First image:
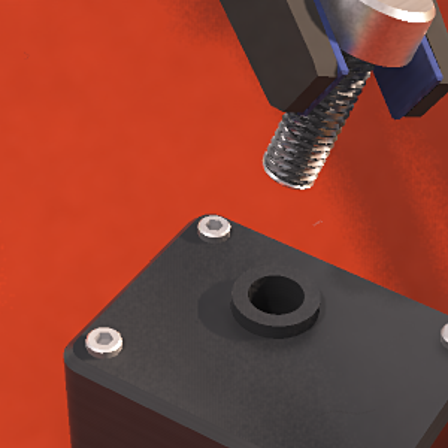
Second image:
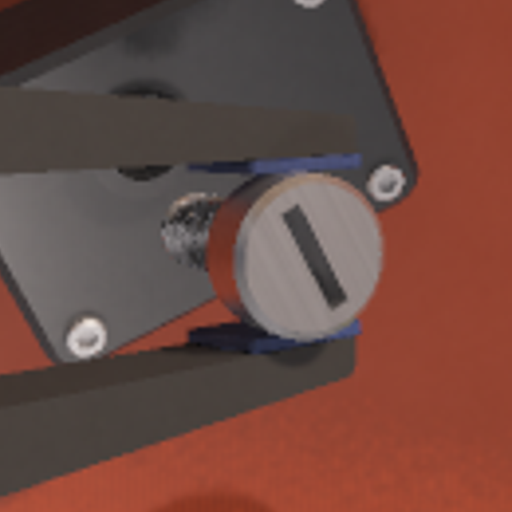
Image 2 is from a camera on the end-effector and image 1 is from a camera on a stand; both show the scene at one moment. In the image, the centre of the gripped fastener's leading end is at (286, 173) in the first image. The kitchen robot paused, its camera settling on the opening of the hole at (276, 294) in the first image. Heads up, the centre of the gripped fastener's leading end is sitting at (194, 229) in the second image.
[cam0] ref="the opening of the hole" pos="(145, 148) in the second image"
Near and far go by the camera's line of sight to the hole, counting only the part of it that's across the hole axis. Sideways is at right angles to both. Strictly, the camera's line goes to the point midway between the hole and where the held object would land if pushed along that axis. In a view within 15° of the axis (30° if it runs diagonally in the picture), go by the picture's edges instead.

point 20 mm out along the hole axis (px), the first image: (285, 190)
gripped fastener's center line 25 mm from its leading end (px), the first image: (366, 16)
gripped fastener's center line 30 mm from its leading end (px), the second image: (314, 257)
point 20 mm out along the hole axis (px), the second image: (188, 218)
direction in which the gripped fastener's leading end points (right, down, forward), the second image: [-0.52, 0.00, 0.85]
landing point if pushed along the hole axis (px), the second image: (145, 147)
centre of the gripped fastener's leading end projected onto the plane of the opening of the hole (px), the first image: (276, 294)
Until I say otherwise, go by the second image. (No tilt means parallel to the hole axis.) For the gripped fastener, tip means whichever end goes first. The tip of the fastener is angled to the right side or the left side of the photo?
It is angled to the left side.
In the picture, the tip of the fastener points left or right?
left
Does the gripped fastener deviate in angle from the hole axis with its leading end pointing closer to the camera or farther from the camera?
farther
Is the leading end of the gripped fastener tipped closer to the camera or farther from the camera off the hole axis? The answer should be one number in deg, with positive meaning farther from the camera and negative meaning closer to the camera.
14
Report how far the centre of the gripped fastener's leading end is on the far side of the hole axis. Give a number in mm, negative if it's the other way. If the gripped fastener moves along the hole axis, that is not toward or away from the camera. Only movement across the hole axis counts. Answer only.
-0.1
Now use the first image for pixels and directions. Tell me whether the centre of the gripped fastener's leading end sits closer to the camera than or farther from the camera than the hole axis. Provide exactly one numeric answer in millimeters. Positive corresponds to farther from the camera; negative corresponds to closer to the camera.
0.1
